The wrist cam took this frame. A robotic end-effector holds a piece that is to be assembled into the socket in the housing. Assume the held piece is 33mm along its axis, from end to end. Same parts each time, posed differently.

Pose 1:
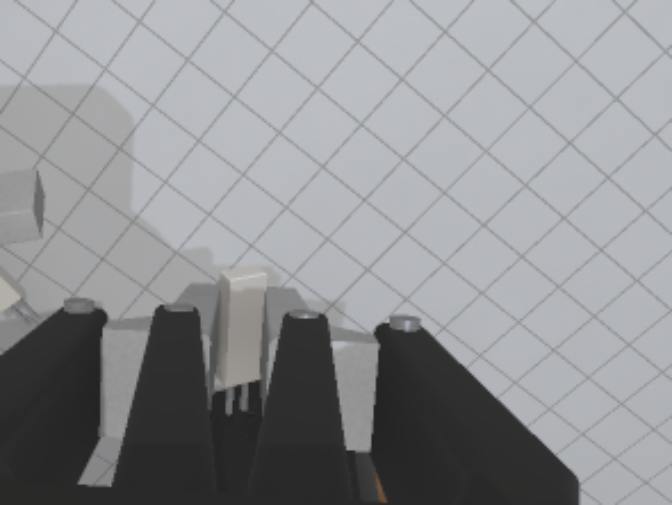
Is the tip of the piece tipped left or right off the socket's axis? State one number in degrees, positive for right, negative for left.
-21
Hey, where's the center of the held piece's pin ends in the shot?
[236, 411]
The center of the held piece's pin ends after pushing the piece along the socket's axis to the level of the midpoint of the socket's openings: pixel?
[241, 422]

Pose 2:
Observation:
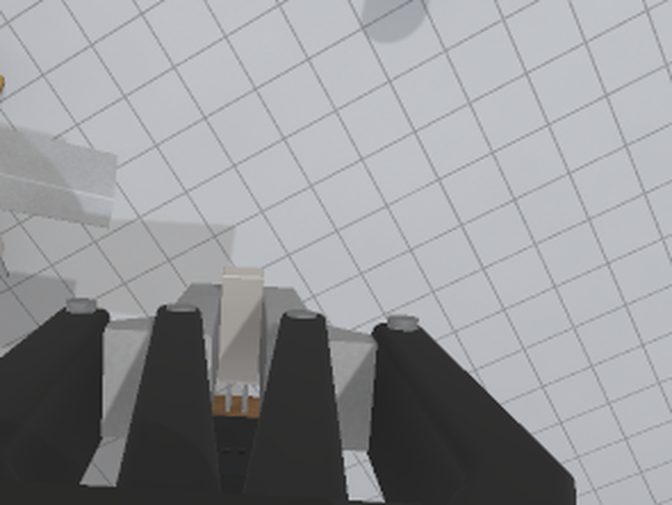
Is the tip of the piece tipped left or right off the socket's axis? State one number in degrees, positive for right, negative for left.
0
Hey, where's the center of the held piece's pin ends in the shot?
[236, 411]
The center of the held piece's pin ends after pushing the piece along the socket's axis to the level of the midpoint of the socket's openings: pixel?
[234, 451]

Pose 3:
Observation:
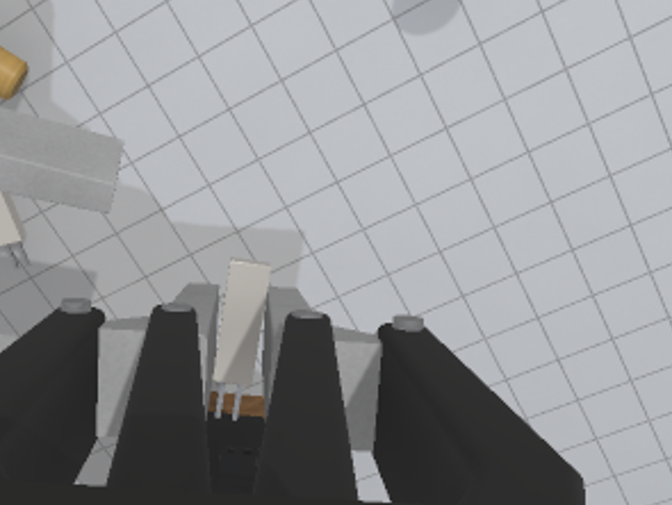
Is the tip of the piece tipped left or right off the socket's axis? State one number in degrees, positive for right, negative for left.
-6
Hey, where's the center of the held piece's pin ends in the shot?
[226, 418]
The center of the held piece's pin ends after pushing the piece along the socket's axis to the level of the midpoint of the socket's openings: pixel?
[224, 451]

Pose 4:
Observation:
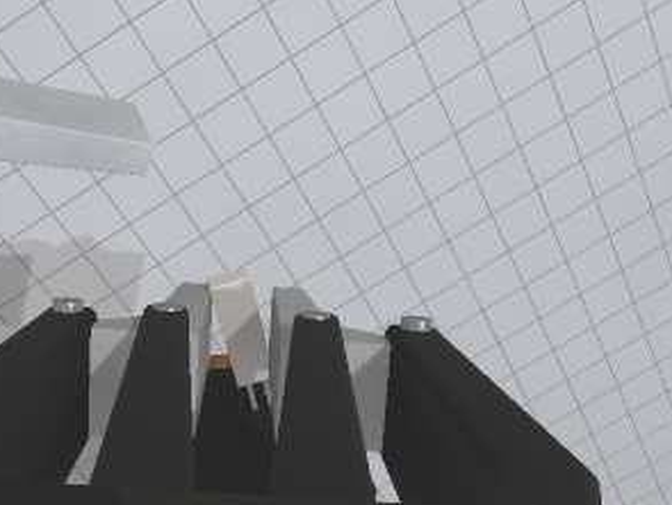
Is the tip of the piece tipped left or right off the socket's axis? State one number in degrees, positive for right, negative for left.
+15
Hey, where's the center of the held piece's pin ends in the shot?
[263, 405]
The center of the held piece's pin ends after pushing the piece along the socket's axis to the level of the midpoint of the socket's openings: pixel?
[263, 408]

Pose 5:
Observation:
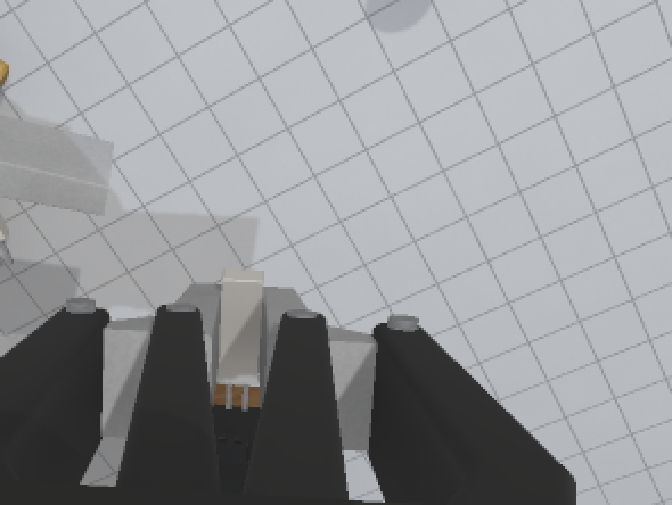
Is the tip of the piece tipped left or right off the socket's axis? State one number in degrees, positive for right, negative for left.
0
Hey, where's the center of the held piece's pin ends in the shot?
[236, 408]
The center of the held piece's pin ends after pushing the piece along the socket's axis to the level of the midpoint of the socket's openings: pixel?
[234, 441]

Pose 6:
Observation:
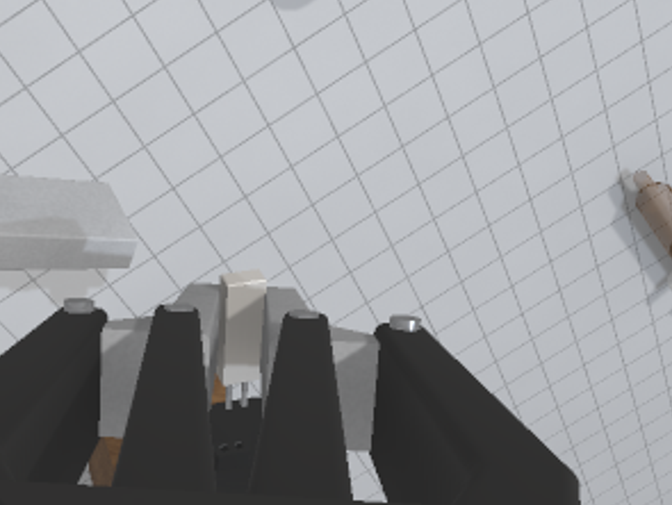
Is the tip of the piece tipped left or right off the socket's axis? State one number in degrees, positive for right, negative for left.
+2
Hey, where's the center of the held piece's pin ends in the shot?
[235, 406]
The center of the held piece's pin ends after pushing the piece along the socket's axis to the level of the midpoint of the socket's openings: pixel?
[231, 446]

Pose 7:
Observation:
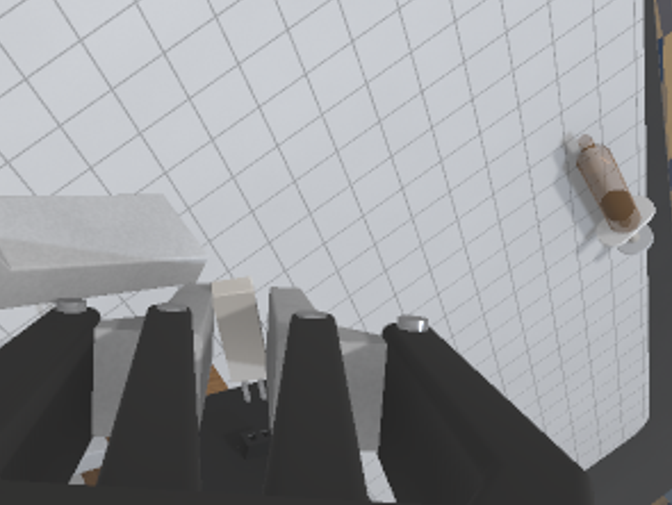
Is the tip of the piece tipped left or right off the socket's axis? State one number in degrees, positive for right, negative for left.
+16
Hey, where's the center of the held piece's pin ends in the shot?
[256, 398]
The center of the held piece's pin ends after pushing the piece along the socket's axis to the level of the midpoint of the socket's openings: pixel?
[247, 439]

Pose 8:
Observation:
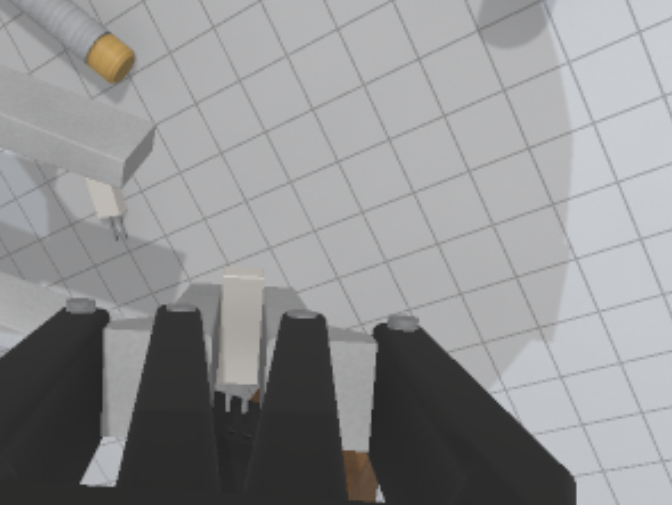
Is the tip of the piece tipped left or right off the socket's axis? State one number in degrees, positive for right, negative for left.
0
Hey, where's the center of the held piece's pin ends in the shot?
[235, 411]
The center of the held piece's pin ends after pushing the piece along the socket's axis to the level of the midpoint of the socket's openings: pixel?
[234, 440]
